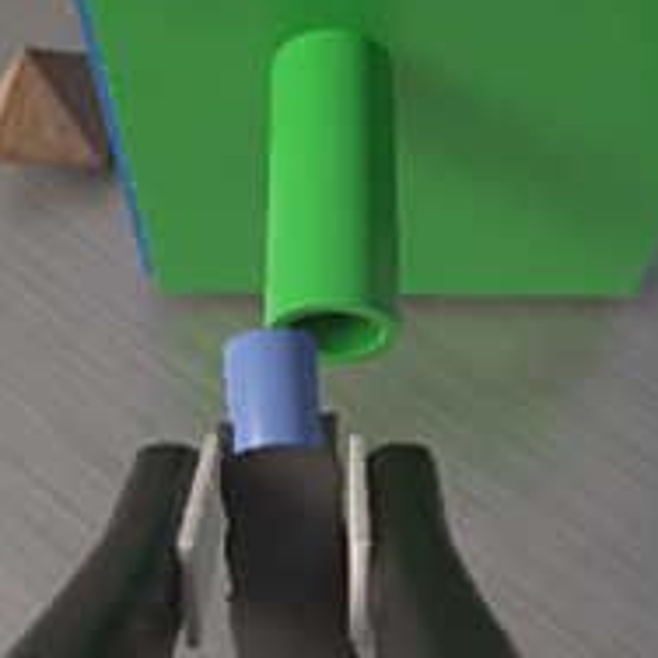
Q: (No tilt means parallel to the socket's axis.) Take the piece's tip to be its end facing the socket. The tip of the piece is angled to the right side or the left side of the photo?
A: It is angled to the left side.
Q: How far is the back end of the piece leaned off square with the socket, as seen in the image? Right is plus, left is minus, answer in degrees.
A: 5°
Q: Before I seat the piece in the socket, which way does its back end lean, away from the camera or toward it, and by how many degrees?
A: Away from the camera, by 9 degrees.
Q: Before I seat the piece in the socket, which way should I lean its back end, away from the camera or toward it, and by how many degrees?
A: Toward the camera, by 9 degrees.
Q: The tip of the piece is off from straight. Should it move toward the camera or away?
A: away
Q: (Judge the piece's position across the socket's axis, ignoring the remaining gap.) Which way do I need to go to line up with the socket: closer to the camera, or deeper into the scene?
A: Deeper into the scene.
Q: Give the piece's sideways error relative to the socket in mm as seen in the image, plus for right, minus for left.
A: -6.3 mm
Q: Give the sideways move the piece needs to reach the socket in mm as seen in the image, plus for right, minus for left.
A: +6.3 mm
